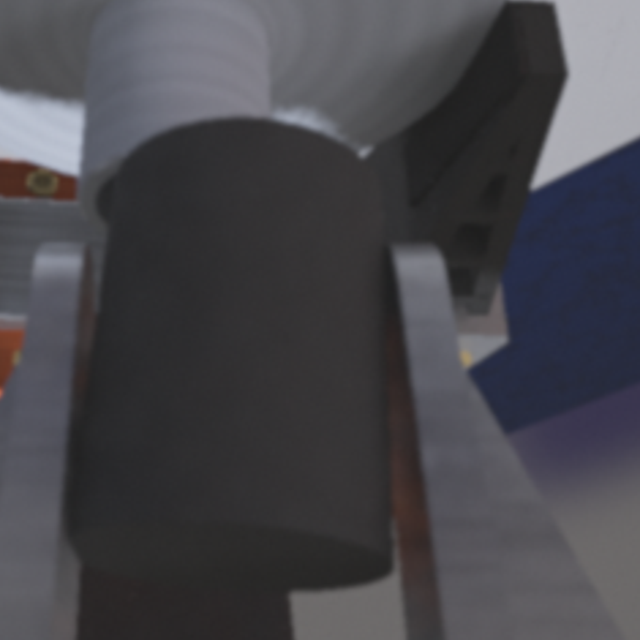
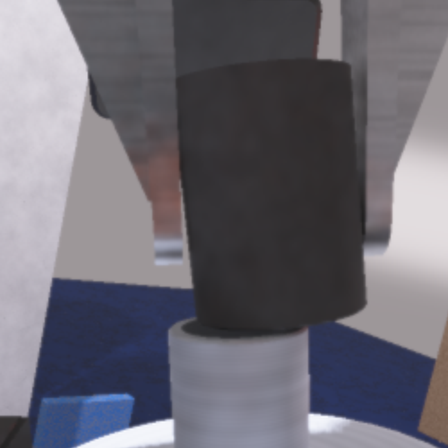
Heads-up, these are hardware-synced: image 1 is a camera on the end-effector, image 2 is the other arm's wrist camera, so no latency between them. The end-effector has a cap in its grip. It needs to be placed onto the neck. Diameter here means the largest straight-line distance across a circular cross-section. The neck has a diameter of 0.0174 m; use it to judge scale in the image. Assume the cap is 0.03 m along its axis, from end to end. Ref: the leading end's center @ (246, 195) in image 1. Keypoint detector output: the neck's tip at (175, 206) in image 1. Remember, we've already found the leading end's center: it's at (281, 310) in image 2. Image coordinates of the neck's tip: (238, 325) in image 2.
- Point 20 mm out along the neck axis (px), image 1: (171, 428)
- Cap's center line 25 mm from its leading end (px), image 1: (231, 494)
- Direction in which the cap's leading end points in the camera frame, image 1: [0.07, -0.85, 0.52]
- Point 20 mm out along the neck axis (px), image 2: (233, 162)
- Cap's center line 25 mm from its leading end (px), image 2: (263, 114)
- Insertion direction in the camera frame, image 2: [0.03, 0.99, 0.16]
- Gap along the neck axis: 1 mm
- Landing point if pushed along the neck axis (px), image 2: (281, 317)
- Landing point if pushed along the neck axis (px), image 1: (246, 186)

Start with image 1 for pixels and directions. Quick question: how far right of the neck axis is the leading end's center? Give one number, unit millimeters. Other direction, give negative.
6

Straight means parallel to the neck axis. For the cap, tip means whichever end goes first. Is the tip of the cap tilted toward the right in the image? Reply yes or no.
yes

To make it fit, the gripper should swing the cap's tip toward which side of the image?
Left

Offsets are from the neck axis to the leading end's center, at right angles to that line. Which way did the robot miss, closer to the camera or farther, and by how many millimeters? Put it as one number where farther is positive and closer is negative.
-3 mm

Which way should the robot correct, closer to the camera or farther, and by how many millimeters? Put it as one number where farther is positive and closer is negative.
+3 mm
